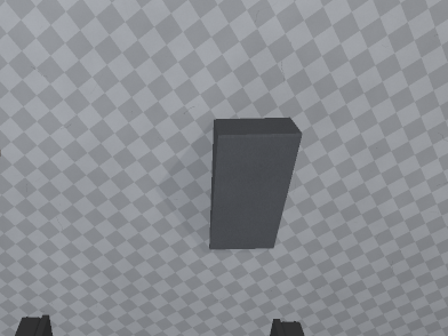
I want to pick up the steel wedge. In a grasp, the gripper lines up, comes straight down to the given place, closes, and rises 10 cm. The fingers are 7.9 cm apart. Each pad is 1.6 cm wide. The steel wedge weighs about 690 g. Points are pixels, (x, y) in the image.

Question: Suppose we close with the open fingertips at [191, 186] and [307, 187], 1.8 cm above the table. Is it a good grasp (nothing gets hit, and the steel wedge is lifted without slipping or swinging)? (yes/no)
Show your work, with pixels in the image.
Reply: Way in: clear.
The fingers overlap it by 0.4 cm from their tips.
Width at the pads: 5.0 cm
Once gripped, the pads press on it about 5° from head-on.
Weight: about 690 g
Center of mass: [249, 176], 0.3 cm horizontally from the middle of where it's gripped
The pads can hold that.
Answer: yes
